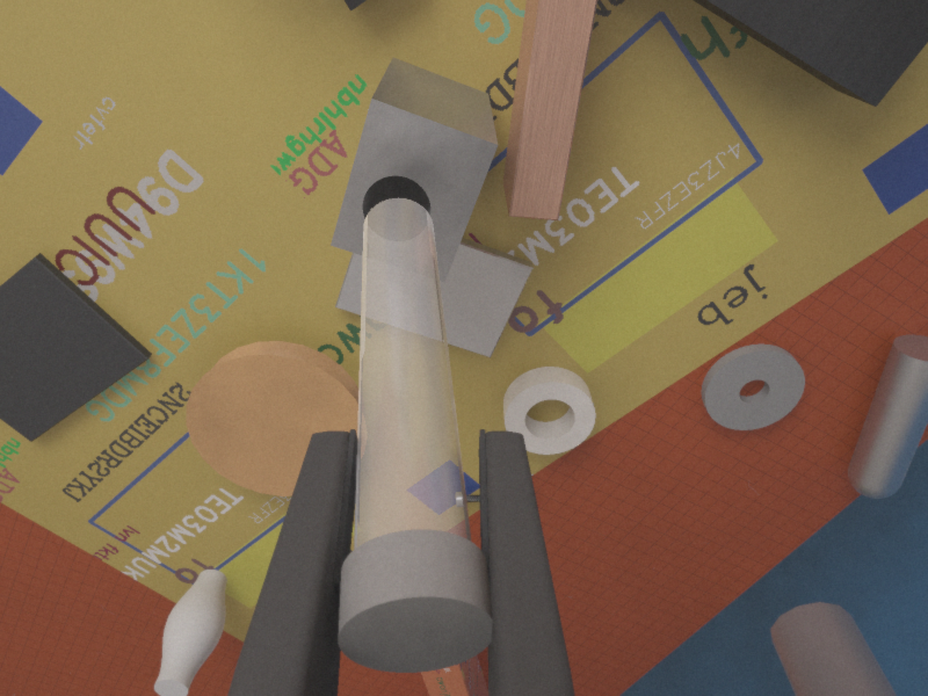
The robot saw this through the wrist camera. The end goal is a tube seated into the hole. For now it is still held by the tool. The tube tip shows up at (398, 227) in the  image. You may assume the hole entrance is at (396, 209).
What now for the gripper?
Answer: Swing the tube's tail end 7 degrees left and 8 degrees towards the camera, pivoting on its tip. Shift the tube 1 mm left and 4 mm away from the camera. Then guide it straight in.

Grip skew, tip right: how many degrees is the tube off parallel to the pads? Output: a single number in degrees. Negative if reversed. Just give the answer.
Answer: -5
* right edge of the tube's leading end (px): (428, 232)
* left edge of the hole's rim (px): (363, 201)
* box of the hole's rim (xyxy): [362, 175, 430, 241]
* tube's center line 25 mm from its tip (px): (401, 285)
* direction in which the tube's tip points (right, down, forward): [-0.09, -0.66, 0.75]
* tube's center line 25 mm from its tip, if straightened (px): (390, 269)
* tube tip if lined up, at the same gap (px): (390, 240)
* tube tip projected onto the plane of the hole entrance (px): (404, 197)
